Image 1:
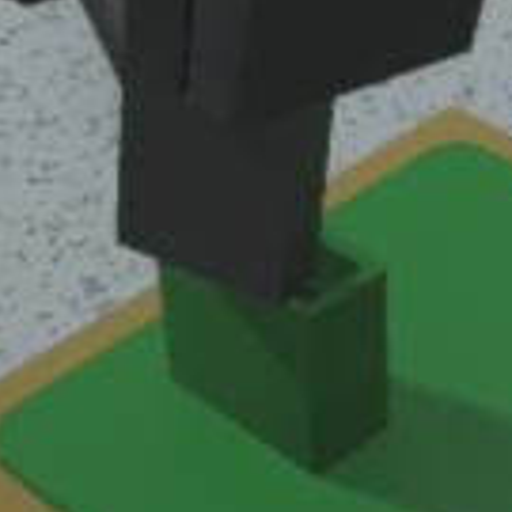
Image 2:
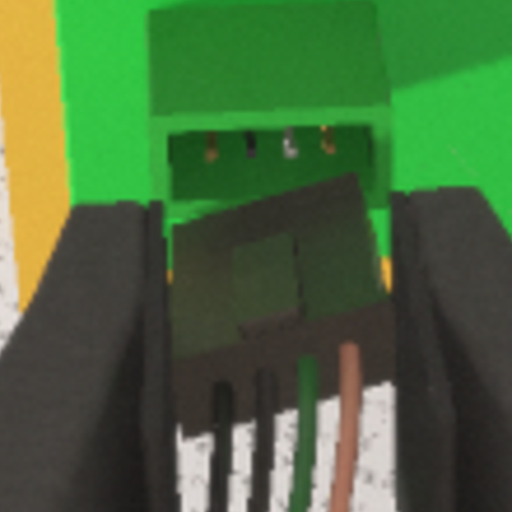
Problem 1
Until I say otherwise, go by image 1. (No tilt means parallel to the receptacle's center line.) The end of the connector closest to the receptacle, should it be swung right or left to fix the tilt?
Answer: It should be swung right.

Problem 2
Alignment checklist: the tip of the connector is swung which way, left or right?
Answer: left

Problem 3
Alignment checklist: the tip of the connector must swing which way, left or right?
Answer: right

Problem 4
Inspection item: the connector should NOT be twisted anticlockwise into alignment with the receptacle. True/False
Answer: True

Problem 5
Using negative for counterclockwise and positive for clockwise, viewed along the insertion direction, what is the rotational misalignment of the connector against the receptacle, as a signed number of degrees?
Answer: -15°

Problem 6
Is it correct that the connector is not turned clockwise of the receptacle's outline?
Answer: Yes

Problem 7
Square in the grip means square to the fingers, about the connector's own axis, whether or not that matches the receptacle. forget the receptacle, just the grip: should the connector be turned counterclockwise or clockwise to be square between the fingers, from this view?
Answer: clockwise

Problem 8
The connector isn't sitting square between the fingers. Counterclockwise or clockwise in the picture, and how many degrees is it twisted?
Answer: Counterclockwise, 15°

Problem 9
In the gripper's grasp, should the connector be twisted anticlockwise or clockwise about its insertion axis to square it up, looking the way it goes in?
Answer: Clockwise

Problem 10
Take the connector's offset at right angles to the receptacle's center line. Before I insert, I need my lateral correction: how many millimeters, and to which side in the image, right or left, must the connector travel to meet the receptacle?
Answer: 4 mm, right

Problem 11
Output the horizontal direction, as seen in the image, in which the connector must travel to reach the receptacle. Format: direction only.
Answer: right

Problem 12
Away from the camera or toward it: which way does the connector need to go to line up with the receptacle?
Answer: away

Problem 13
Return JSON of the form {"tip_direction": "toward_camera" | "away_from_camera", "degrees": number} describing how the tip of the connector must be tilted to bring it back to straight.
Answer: {"tip_direction": "away_from_camera", "degrees": 7}
